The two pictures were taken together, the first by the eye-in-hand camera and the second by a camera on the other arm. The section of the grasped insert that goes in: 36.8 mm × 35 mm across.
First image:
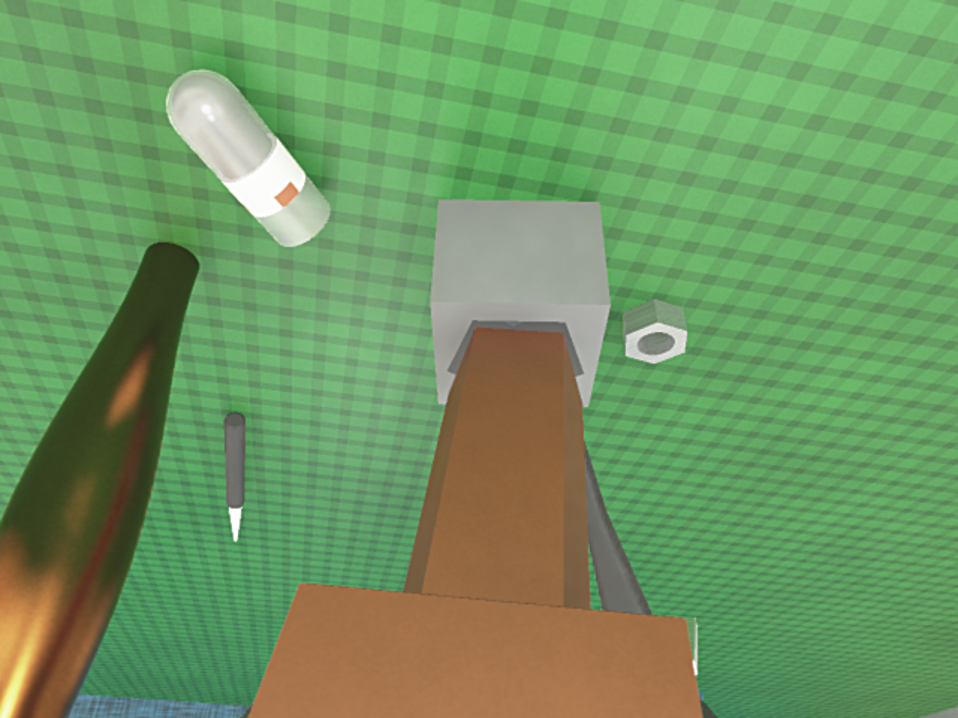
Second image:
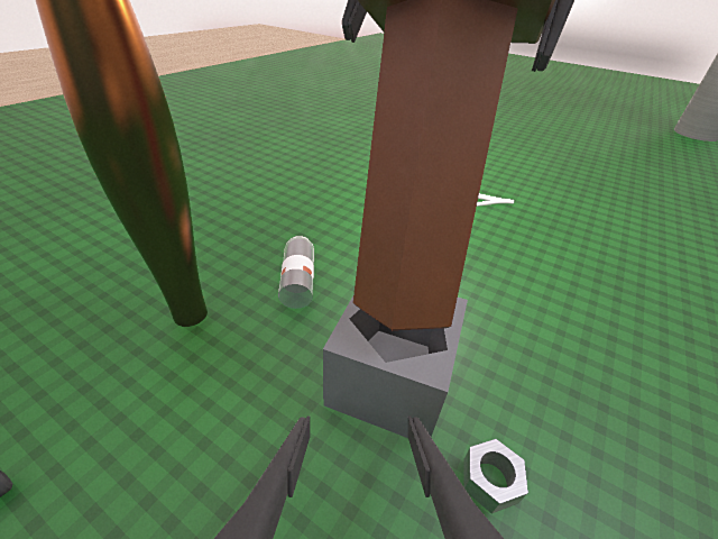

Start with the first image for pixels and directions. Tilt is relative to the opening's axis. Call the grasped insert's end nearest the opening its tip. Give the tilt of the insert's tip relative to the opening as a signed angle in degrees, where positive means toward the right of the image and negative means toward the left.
+3°

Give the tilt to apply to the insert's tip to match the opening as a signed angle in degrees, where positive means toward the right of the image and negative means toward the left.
-3°

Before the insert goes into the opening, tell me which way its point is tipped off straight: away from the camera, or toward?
Away
